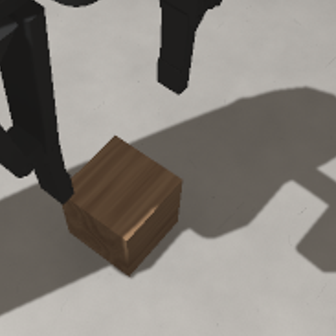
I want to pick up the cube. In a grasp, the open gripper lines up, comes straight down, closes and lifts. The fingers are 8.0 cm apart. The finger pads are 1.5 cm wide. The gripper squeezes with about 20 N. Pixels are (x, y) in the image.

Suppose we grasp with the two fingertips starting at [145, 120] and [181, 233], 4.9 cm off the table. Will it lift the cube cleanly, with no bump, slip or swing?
No.
